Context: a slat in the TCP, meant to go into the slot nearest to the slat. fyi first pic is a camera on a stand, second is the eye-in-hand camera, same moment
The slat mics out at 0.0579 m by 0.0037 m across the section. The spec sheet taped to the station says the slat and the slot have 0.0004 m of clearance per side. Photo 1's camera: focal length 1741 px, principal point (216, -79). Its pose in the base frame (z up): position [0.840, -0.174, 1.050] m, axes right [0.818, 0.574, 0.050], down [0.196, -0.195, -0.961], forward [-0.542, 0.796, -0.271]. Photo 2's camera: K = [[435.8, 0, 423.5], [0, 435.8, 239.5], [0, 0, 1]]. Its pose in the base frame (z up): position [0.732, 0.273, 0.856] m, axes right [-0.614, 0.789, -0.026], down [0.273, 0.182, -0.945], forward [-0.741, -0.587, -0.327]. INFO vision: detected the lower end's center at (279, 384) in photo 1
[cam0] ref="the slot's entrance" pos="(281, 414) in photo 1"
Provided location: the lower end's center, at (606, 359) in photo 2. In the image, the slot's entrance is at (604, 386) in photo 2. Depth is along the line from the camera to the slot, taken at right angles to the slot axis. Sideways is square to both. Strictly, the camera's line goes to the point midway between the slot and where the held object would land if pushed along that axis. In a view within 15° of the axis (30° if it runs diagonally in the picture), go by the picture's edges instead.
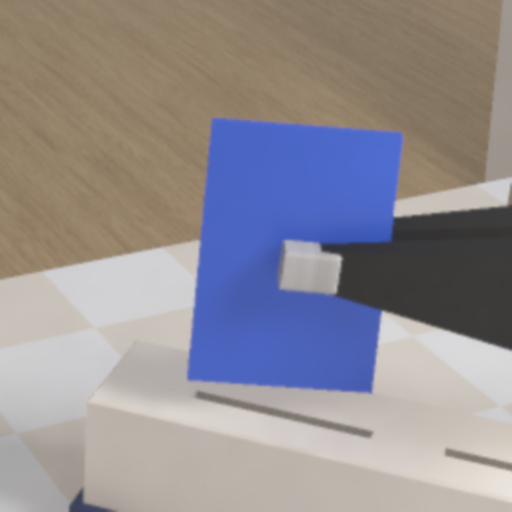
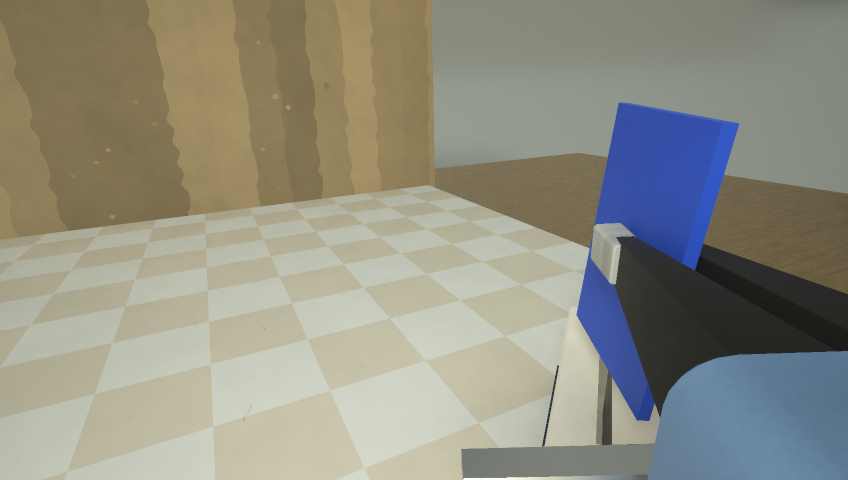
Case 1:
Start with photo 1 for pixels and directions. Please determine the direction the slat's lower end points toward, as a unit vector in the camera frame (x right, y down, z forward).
[-0.09, 0.98, 0.20]
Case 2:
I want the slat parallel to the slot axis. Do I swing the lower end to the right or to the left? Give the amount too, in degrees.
2.2° right
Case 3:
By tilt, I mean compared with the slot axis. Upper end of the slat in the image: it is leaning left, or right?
right
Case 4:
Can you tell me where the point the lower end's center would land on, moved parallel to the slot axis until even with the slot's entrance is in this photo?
(277, 414)
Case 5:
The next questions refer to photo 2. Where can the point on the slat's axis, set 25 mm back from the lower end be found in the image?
(621, 296)
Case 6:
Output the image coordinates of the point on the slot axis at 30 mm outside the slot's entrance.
(614, 311)
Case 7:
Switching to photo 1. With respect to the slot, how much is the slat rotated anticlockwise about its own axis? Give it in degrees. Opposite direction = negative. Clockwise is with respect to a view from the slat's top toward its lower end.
20.8
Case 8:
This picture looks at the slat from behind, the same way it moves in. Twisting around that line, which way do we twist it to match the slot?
Clockwise.
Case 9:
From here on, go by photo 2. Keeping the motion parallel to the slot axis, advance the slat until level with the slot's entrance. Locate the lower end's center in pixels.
(603, 384)
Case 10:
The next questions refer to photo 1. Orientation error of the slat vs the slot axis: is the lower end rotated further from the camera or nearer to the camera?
Nearer
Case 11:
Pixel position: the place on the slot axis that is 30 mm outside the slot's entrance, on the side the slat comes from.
(287, 328)
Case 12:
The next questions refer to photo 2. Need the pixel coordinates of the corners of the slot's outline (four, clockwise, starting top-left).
(599, 342), (611, 344), (612, 447), (595, 443)
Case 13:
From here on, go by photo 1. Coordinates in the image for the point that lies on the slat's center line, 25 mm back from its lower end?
(287, 310)
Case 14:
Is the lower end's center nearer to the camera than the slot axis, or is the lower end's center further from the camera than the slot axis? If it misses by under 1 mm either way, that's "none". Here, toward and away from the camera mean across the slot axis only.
none
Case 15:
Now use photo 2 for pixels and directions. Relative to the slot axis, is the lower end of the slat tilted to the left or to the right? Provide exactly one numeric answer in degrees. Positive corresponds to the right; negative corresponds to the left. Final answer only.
-4.7
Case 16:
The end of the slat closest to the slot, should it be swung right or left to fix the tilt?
It should be swung right.
